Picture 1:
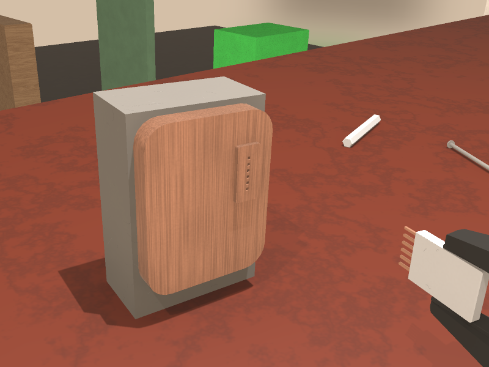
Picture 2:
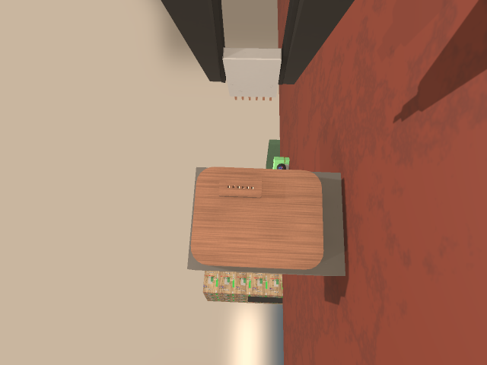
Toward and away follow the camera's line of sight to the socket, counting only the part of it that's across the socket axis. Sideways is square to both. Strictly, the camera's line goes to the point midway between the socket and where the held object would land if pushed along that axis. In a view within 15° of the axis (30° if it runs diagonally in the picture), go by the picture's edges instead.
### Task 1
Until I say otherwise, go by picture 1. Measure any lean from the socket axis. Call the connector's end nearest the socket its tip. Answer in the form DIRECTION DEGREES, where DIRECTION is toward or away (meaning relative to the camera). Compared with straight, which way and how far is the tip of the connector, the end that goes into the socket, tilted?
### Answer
away 7

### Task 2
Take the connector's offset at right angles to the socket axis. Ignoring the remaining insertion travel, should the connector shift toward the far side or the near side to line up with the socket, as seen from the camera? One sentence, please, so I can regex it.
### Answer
It should shift toward the near side.
